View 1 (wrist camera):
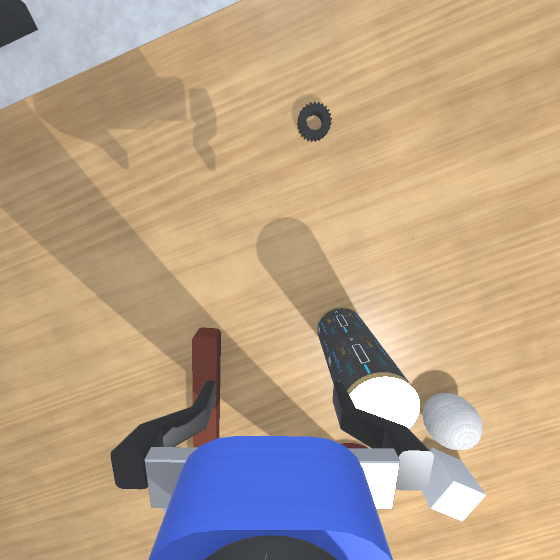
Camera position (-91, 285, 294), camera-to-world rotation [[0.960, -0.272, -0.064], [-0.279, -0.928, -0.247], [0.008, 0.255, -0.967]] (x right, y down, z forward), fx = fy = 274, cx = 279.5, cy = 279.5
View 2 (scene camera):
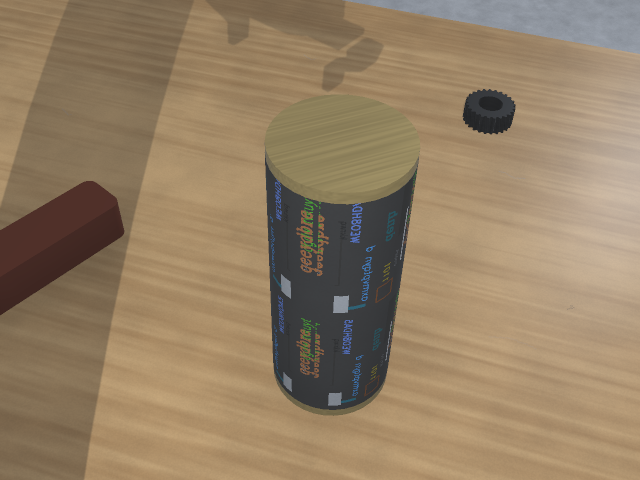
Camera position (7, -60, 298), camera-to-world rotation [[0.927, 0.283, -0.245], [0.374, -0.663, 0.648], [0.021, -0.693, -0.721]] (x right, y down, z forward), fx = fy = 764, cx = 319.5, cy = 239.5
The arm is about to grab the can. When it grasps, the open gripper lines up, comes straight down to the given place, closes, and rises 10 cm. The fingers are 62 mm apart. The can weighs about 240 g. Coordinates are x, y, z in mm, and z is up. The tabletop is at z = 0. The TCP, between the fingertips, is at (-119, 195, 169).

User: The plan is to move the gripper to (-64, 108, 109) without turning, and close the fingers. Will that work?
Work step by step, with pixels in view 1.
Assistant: Open fingertips: (332, 415) and (409, 416)
Their height above the table: 109 mm
Way in: clear.
The fingers overlap it by 25 mm from their tips.
They only catch its edge, so the first finger pushes it aside.
Answer: No.

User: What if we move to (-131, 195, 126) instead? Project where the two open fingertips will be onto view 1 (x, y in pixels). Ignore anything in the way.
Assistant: (213, 354) and (303, 355)

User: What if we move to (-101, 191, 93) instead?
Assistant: (259, 327) and (337, 328)

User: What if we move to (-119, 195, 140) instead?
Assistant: (225, 360) and (323, 362)

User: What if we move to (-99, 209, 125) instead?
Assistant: (251, 323) and (344, 324)
